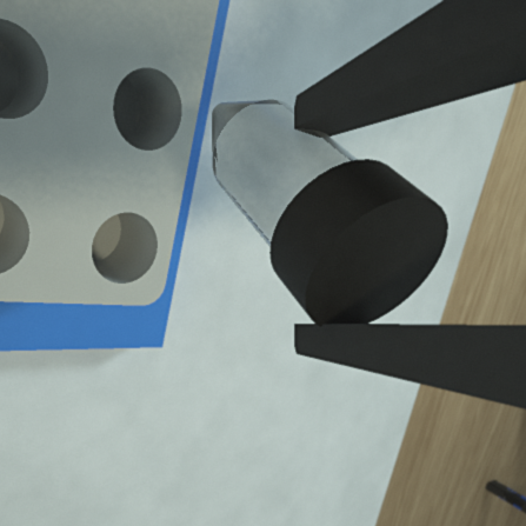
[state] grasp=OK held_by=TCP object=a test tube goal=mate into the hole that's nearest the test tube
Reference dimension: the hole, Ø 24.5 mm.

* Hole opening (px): (148,110)
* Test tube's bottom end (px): (222,113)
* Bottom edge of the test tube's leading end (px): (219,125)
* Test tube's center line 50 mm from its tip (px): (325,217)
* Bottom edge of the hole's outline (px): (148,150)
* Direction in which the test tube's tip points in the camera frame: [-0.38, -0.66, 0.65]
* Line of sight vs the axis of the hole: 28°
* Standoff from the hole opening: 40.4 mm
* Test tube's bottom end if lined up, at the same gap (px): (222,114)
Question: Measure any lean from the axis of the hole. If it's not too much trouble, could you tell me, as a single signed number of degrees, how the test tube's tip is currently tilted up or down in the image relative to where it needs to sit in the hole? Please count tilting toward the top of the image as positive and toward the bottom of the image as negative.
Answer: +21°
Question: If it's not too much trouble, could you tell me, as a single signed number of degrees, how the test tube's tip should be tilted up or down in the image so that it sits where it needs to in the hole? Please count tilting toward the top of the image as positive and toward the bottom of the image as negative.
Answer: -21°
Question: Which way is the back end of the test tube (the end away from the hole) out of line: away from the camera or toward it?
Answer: Toward it
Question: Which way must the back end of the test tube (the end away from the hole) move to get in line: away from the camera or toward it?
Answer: Away from the camera
